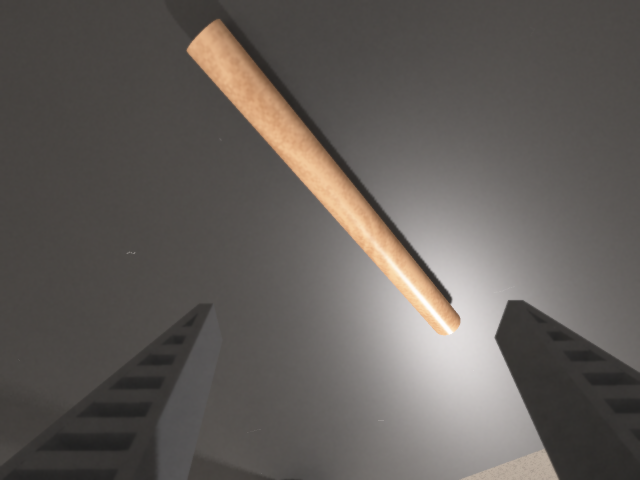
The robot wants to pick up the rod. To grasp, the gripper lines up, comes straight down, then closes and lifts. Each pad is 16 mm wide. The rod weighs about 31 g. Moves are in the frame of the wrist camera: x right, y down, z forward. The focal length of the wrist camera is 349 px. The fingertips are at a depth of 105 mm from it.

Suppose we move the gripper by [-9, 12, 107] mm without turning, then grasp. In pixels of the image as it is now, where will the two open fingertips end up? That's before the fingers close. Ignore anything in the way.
[254, 301] and [394, 299]

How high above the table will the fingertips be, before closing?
9 mm

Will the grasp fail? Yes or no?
Yes

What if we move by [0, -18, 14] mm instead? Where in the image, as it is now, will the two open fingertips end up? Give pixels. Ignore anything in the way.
[230, 259] and [479, 255]

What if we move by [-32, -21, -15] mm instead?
[78, 254] and [407, 250]
